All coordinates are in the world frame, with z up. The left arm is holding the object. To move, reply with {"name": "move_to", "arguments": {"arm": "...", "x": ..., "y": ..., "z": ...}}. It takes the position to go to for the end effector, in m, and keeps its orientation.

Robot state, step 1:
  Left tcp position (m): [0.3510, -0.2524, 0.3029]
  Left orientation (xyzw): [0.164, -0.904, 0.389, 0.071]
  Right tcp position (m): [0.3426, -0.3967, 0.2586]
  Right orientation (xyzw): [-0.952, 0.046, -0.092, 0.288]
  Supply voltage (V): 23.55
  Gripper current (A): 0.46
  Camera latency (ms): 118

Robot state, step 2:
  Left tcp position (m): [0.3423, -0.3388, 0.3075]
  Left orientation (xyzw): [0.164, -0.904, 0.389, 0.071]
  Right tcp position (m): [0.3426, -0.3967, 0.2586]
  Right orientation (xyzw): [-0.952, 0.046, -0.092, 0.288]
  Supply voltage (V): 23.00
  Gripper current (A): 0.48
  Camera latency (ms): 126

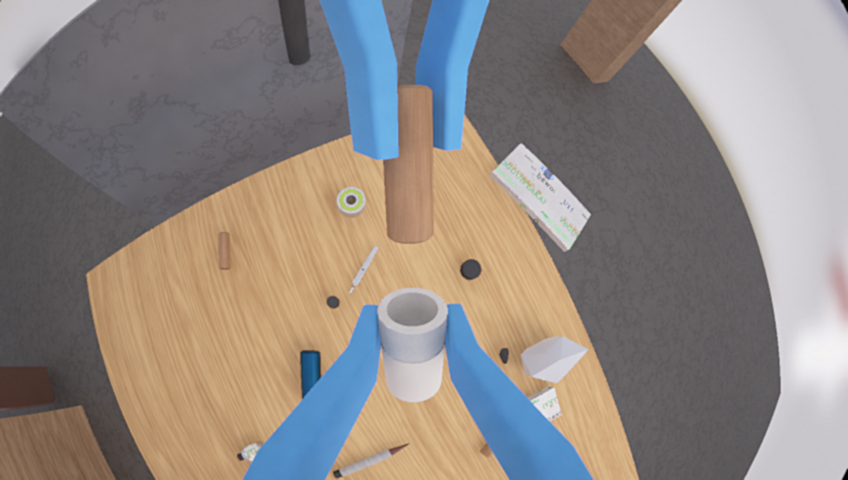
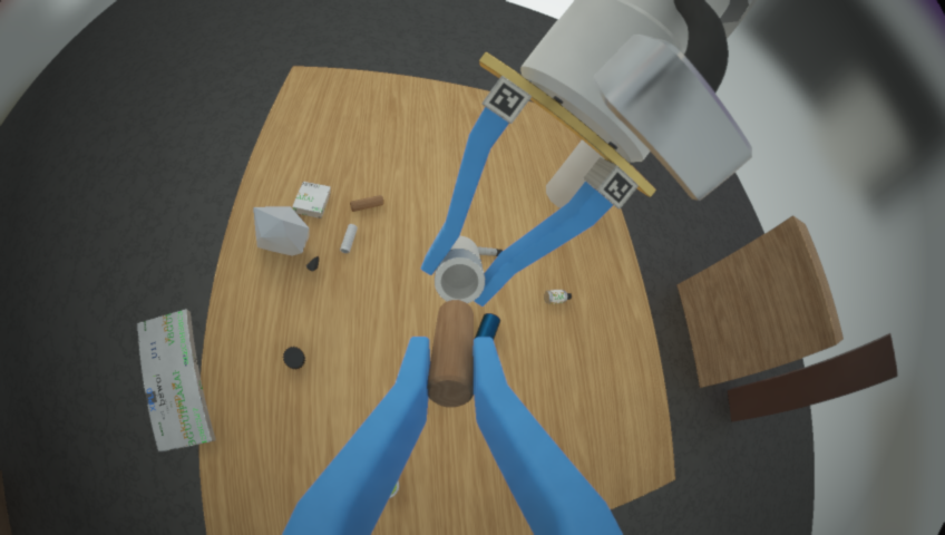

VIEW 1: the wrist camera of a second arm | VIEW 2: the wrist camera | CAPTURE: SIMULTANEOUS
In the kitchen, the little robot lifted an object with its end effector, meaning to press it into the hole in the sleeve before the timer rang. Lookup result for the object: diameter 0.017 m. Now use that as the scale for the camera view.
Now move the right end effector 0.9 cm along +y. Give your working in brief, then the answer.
Now at [0.3426, -0.3967, 0.2586]
Move by [0.0000, 0.0090, 0.0000]
x: 0.3426 + 0.0000 = 0.3426
y: -0.3967 + 0.0090 = -0.3877
z: 0.2586 + 0.0000 = 0.2586
So: {"name": "move_to", "arguments": {"arm": "right", "x": 0.3426, "y": -0.3877, "z": 0.2586}}

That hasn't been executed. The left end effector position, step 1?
[0.3510, -0.2524, 0.3029]
